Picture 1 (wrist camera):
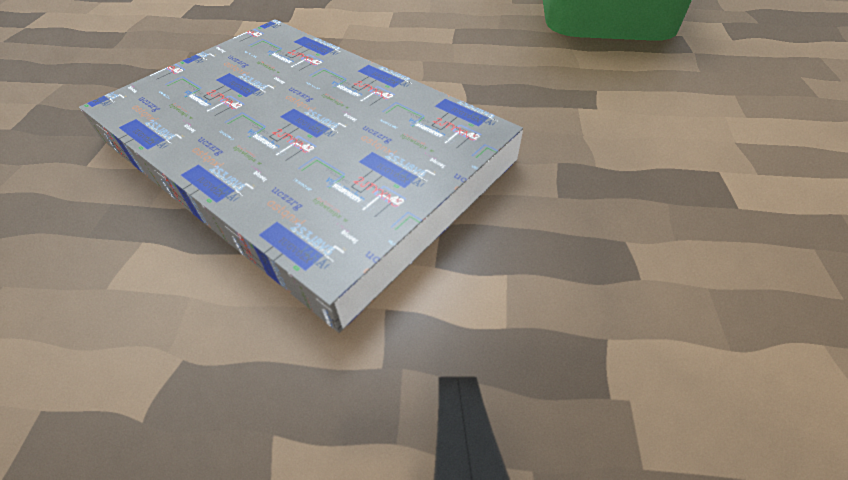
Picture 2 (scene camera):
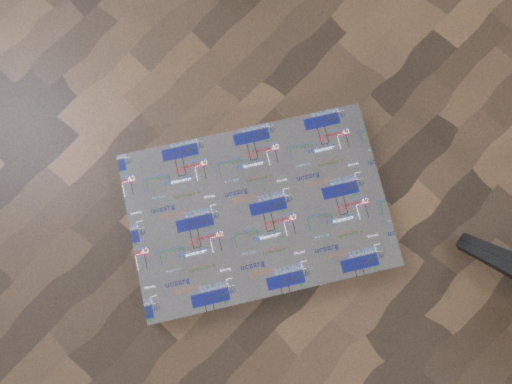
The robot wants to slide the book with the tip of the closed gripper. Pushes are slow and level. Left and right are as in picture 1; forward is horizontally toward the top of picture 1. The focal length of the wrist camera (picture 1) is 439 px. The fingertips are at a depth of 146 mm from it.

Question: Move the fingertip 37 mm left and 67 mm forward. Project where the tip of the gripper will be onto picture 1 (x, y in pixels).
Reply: [363, 231]

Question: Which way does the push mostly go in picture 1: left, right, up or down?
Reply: up

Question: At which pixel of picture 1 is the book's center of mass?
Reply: [298, 133]

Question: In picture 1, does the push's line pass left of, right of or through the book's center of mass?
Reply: Through it

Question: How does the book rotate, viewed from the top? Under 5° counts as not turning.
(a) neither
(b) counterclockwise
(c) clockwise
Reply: a
